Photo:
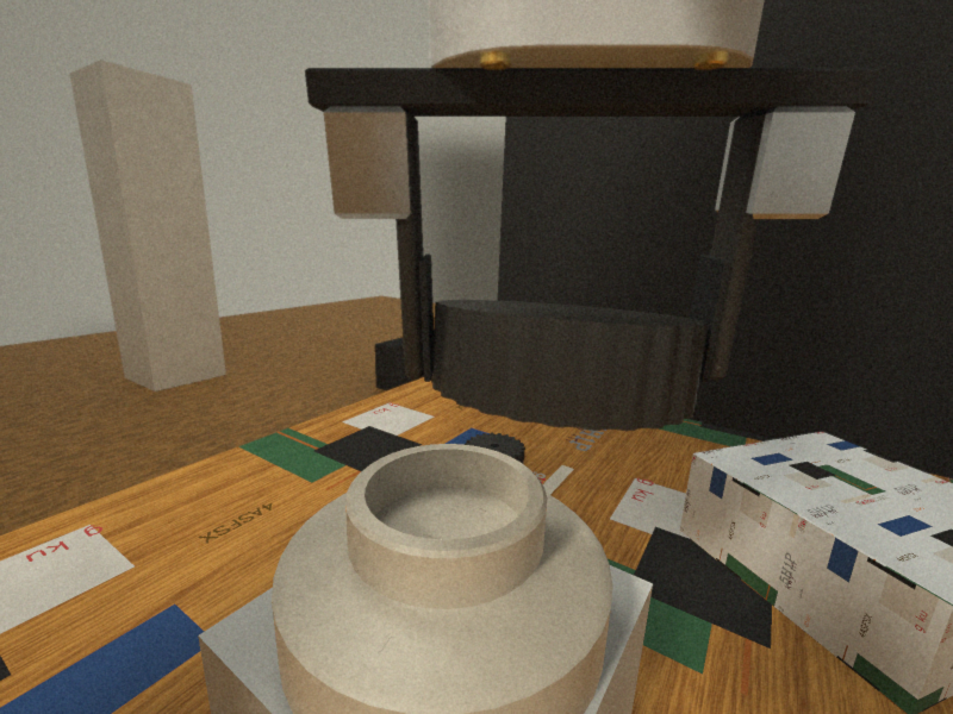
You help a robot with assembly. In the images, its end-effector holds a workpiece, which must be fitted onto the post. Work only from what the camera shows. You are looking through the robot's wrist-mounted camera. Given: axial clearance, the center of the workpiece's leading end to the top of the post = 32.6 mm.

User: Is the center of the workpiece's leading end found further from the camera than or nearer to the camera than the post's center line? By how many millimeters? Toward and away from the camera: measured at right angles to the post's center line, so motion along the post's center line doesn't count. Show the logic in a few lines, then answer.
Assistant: Lower end at x=556, y=388, post at x=447, y=486
Gap along the axis ≈ 32.6 mm
Pushed straight on, it lands at x=546, y=507
Its miss has a component of 13.8 px nearer to the camera
Scale that way ≈ 2.09 px/mm
Offset = 13.8 / 2.09 = 6.6 mm
Answer: 6.6 mm nearer

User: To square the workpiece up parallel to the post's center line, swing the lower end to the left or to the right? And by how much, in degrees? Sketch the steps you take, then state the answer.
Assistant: Lower end at x=556, y=388
10 mm back along its center line: x=561, y=347
If it were straight, that would be at x=560, y=348
The difference has a component of 1.2 px to the right
At about 4.28 px/mm, that's 1.2 / 4.28 = 0.3 mm
Its rear end leans asin(0.3 / 10) = 2° that way, so its lower end points to the left
Answer: 2° right

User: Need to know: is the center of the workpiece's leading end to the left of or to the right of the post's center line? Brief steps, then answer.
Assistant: Lower end at x=556, y=388, post at x=447, y=486
Gap along the axis ≈ 32.6 mm
Pushed straight on, it lands at x=546, y=507
Its miss has a component of 99.8 px to the right
Scale that way ≈ 3.73 px/mm
Offset = 99.8 / 3.73 = 26.8 mm
Answer: right

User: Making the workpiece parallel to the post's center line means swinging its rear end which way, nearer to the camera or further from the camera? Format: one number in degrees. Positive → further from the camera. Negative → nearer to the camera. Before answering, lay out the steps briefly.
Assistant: If it were straight, the workpiece would be seen about 71° from end-on
It's seen about 77° from end-on
Its rear end leans 77 - 71 = 6° further from the camera, so its lower end points nearer to the camera
Answer: -6
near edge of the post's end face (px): x=432, y=550
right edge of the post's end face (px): x=543, y=493
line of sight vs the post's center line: 59°
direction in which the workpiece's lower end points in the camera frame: [-0.07, 0.98, 0.17]
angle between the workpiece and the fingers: 11°
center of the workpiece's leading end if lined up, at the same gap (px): x=449, y=374
